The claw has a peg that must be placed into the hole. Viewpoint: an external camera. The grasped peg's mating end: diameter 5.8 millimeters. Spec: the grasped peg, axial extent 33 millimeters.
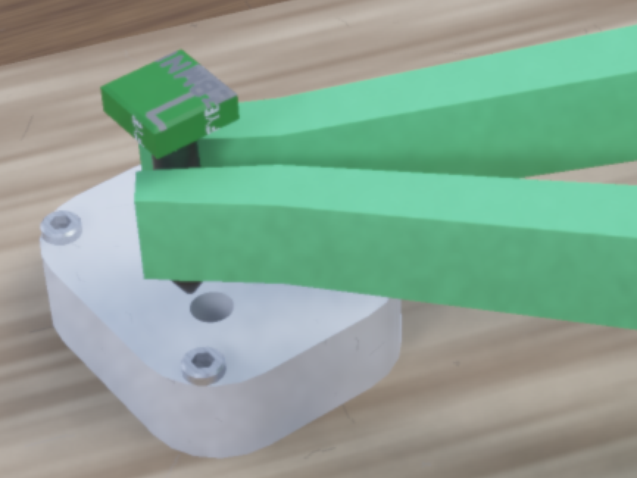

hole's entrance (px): (211, 307)
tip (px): (190, 289)
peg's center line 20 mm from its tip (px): (177, 170)
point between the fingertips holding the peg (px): (141, 195)
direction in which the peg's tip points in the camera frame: [0.06, 0.75, 0.66]
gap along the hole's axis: 12.9 mm
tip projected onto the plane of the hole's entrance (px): (197, 360)

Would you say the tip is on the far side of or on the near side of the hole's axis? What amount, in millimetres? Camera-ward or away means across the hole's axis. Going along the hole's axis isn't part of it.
near side, 10.2 mm

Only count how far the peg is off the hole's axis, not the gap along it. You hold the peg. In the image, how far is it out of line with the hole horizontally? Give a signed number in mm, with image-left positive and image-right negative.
+2.6 mm

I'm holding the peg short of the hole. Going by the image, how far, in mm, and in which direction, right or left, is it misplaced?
2.6 mm, left

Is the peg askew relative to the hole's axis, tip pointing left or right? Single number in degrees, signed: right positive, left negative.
0
